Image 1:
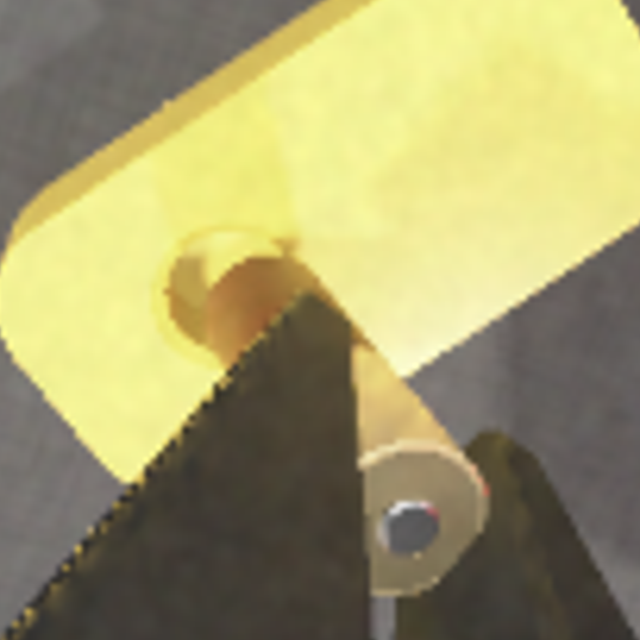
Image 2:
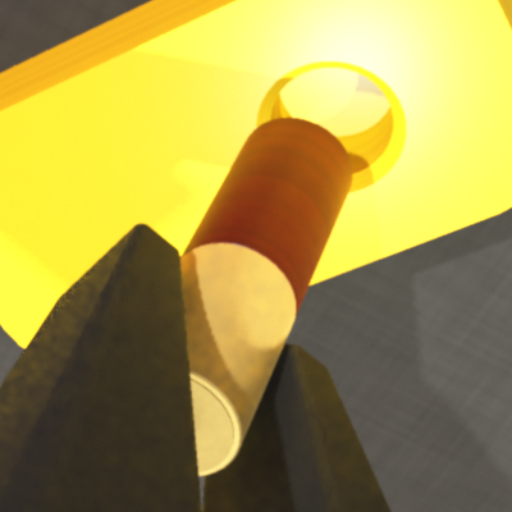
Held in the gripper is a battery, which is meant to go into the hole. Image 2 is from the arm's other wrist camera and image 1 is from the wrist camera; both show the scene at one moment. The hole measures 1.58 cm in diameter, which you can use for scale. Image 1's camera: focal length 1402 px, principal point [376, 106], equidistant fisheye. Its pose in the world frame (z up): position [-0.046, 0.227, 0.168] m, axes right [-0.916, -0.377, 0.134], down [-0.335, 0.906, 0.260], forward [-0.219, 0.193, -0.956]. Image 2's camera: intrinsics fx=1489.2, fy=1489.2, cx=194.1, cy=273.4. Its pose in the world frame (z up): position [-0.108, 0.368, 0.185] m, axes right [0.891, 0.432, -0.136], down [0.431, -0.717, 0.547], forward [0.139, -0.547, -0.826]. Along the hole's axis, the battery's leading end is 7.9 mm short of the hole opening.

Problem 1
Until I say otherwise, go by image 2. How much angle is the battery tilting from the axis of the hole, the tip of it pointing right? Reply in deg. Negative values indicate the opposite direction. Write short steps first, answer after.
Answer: Tip at [297, 166]
30 mm back along its center line: [228, 306]
If it were straight, that would be at [274, 303]
The difference has a component of 45.8 px left
At about 9.3 px/mm, that's 45.8 / 9.3 = 4.9 mm
Its back end leans asin(4.9 / 30) = 9° that way, so its tip points right
So: 9
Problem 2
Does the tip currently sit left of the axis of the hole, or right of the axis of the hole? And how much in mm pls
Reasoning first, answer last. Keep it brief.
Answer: Tip at [297, 166], hole at [330, 129]
Gap along the axis ≈ 7.9 mm
Pushed straight in, it lands at [301, 136]
Its miss has a component of 27.7 px left
Scale that way ≈ 7.85 px/mm
Offset = 27.7 / 7.85 = 3.5 mm
So: 3.5 mm left
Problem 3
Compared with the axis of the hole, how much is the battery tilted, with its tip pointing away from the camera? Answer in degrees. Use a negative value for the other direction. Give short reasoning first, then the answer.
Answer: If it were straight, the battery would be seen about 30° from end-on
It's seen about 34° from end-on
Its back end leans 34 - 30 = 4° away from the camera, so its tip points towards the camera
So: -4
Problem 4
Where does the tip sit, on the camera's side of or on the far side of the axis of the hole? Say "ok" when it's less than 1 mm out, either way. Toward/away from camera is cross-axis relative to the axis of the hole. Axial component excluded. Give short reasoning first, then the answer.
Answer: Image 2: tip at [297, 166], hole at [330, 129]
Image 1: tip at [265, 312], hole at [231, 298]
Let g be the gap along the axis, d the offset away from image 2's camera, and s the offset to the right in image 2
s ≈ -3.5 mm
In image 2 it looks 5.1 mm out along the axis: 0.47 g + 0.88 d + 0.02 s = 5.1
In image 1 it looks 1.9 mm out along the axis: 0.39 g - 0.92 d - 0.07 s = 1.9
Solving: g = 8.0 mm, d = 1.6 mm
So: Far side
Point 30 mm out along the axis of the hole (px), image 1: [243, 417]
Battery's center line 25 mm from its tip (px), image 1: [323, 401]
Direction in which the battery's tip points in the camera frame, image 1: [-0.30, -0.21, 0.93]
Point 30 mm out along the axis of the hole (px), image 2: [314, 256]
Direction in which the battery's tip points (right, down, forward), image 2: [0.30, -0.56, 0.77]
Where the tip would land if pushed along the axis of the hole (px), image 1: [261, 285]
